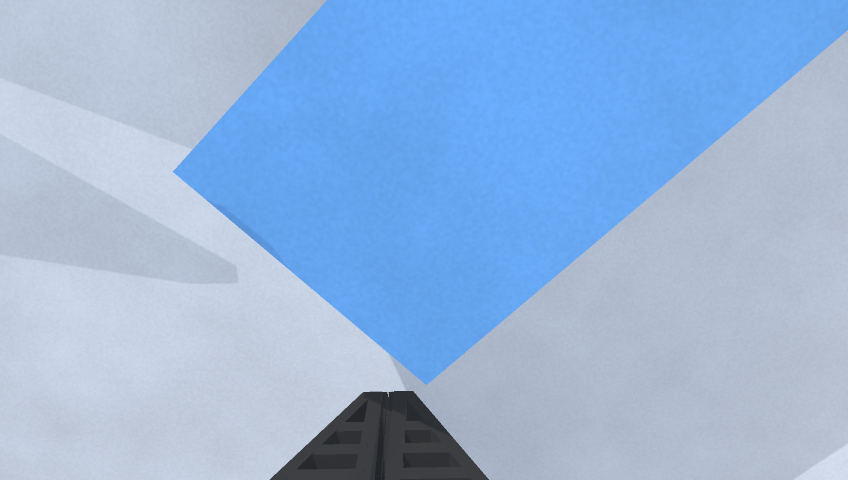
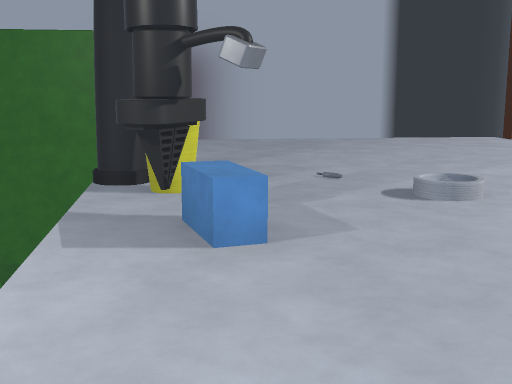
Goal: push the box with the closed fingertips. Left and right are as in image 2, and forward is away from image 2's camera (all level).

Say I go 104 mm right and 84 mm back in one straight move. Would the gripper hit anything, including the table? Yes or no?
Yes
